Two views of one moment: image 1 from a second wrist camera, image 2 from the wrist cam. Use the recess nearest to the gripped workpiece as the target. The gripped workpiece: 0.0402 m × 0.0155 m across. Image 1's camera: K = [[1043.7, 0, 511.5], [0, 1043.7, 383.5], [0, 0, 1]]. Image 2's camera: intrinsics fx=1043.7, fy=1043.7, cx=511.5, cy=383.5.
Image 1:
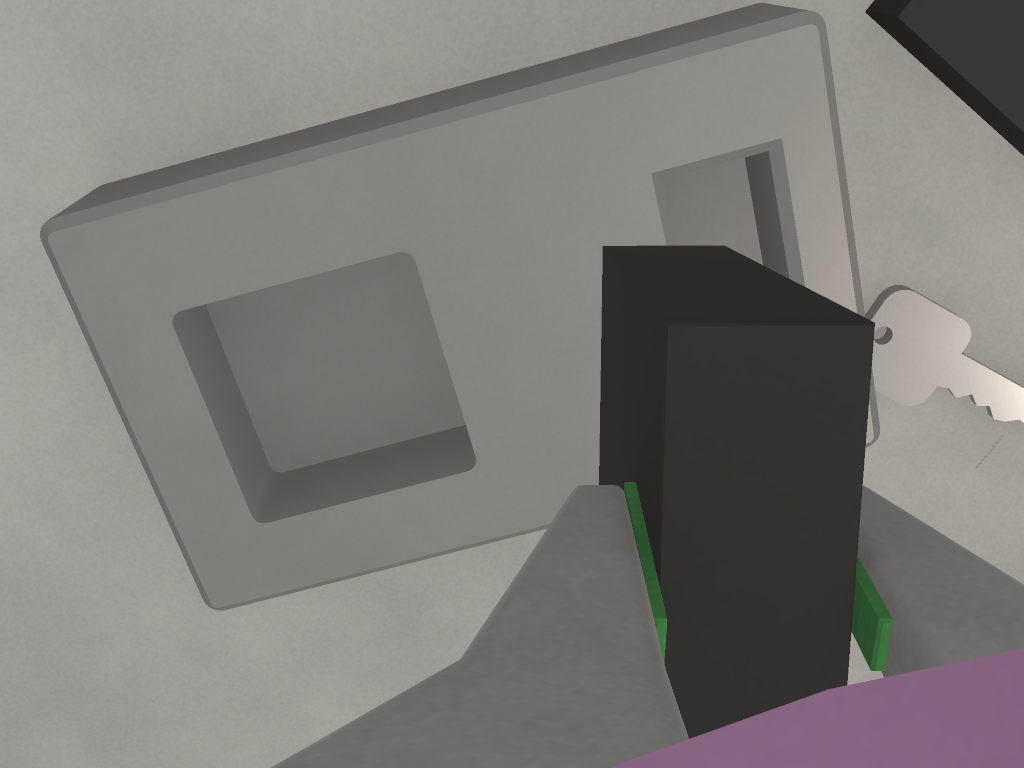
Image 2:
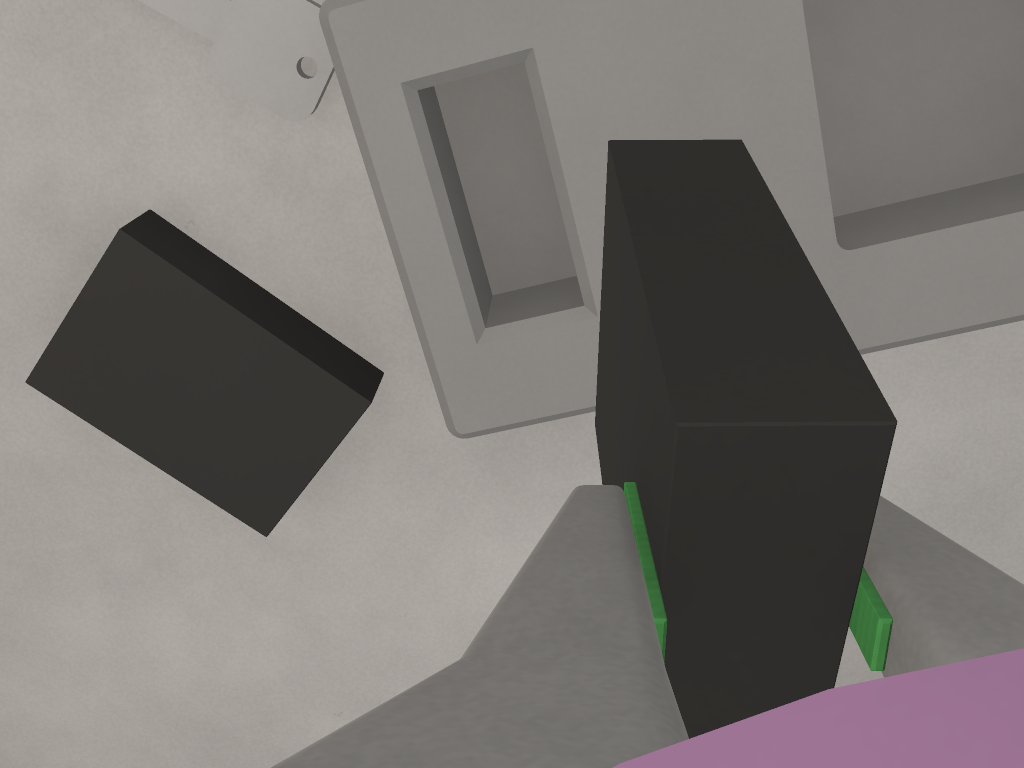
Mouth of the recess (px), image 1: (740, 286)
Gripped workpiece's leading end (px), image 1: (658, 398)
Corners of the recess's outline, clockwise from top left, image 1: (665, 181), (772, 152), (808, 382), (711, 407)
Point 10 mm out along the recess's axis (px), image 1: (755, 304)
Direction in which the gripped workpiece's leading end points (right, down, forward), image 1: [0.00, -0.23, 0.97]
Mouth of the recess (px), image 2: (503, 204)
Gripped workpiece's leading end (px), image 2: (662, 292)
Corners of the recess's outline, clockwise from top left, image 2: (415, 92), (523, 63), (584, 309), (484, 332)
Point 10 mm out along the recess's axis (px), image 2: (499, 219)
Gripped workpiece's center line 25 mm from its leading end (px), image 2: (691, 402)
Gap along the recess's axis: 47.4 mm
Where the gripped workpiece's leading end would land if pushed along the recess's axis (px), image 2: (639, 204)
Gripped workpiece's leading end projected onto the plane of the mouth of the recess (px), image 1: (609, 290)
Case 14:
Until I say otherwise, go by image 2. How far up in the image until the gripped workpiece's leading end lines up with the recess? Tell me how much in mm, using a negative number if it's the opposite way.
-0.4
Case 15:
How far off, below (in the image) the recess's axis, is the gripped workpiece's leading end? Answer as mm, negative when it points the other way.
-0.4
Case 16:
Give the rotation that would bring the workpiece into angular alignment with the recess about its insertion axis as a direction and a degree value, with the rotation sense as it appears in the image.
anticlockwise 15 deg
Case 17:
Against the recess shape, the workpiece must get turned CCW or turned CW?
CCW
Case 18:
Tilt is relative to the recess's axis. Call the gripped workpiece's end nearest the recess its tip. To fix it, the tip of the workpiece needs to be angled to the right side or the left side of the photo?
It needs to be angled to the right side.
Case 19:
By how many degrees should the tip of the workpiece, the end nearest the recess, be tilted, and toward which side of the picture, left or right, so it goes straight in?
3° to the right
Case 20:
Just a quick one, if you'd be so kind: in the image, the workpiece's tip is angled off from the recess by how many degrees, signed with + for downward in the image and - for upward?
-9°
